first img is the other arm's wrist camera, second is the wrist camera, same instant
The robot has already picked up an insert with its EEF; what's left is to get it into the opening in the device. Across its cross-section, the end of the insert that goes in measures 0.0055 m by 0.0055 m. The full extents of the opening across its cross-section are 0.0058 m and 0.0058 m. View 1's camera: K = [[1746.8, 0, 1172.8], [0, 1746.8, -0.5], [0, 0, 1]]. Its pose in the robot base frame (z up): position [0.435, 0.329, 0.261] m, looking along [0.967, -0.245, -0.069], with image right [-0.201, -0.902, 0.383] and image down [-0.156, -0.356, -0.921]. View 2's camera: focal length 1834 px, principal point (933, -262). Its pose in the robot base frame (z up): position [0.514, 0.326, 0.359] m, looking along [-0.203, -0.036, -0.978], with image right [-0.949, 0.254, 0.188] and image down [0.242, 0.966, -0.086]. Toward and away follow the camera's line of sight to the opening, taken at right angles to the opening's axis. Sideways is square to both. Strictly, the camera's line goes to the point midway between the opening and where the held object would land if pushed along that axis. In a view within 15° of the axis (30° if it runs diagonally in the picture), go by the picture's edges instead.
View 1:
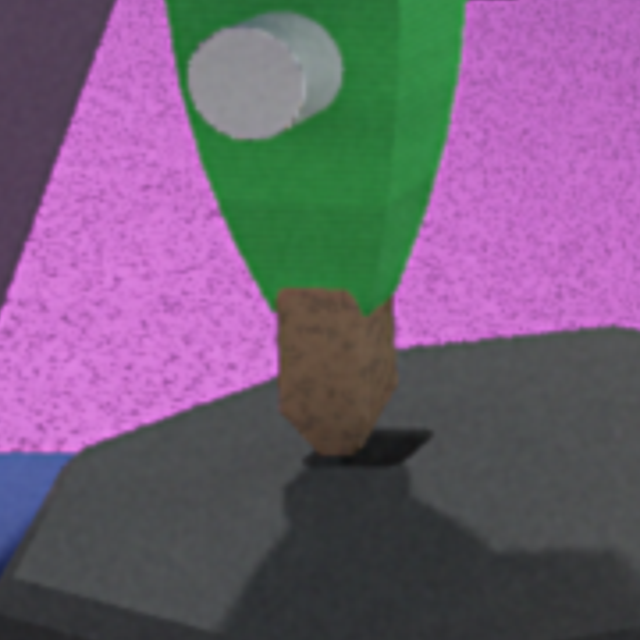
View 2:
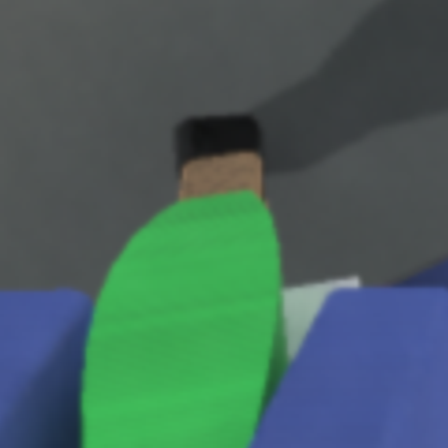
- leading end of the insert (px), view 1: (341, 446)
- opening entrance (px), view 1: (369, 447)
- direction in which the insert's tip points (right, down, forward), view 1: [-0.05, 0.98, 0.18]
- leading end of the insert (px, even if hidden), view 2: (227, 169)
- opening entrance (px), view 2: (219, 151)
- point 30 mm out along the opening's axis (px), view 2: (161, 397)
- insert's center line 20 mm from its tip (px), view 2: (210, 309)
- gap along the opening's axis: 0.2 mm
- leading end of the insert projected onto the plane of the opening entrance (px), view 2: (228, 167)
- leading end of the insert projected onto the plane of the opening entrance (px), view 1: (341, 450)

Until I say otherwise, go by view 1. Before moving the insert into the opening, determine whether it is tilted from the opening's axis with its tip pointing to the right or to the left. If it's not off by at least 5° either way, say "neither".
neither

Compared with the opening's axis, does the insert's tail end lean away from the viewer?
no

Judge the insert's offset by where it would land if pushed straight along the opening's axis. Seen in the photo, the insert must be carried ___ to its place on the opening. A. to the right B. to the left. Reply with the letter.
A
